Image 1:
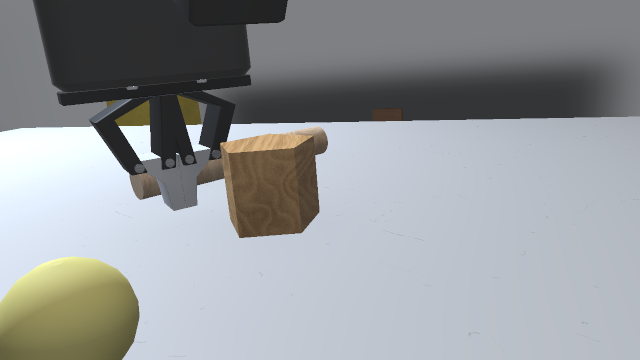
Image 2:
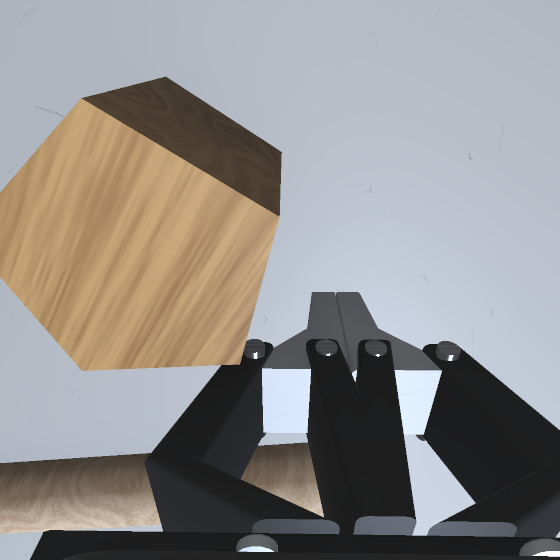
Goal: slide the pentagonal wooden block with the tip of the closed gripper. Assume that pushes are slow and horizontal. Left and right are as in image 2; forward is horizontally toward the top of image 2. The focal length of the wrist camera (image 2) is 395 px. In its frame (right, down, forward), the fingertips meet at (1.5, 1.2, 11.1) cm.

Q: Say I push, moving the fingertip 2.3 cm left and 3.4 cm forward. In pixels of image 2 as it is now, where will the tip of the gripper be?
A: (246, 204)

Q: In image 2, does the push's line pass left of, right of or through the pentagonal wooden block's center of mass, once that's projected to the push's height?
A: Right of it

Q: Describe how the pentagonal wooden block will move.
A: It slides, and turns counterclockwise by about 10° (seen from above).
